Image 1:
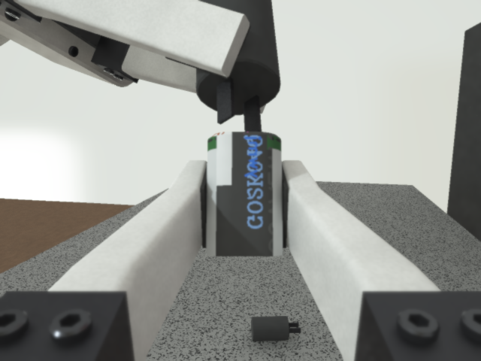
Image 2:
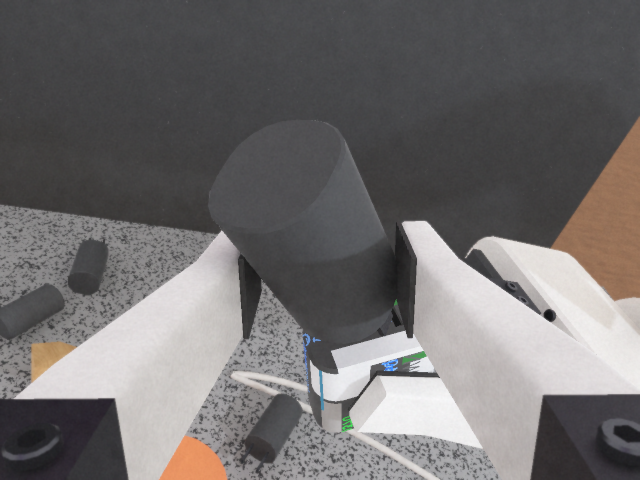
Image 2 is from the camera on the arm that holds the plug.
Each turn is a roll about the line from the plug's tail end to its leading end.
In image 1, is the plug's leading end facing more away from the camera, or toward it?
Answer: Toward
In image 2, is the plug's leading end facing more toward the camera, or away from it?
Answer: Away
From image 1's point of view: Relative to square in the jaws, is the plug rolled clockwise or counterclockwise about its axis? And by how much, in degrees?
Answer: Counterclockwise, 24°
